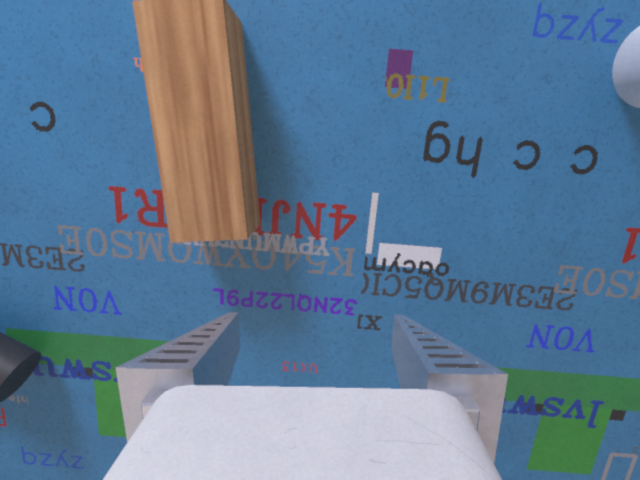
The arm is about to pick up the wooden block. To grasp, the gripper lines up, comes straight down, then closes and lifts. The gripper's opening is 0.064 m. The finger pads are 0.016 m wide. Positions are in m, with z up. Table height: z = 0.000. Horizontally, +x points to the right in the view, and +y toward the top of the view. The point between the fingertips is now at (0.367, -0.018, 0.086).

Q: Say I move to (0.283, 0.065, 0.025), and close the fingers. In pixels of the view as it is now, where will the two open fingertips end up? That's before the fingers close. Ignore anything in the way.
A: (97, 129) and (218, 130)

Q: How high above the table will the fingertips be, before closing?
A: 0.025 m

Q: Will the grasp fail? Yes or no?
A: Yes

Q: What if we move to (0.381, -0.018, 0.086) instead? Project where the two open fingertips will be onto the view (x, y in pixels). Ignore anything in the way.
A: (271, 330) and (424, 332)

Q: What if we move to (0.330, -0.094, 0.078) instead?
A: (175, 461) and (305, 464)

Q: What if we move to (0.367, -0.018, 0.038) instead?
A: (259, 287) and (377, 288)

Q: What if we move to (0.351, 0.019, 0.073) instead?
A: (203, 237) and (354, 238)

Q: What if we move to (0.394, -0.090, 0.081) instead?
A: (304, 461) and (438, 464)

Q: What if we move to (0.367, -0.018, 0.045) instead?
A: (257, 292) and (379, 293)

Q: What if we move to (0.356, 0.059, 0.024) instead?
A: (237, 141) and (358, 142)
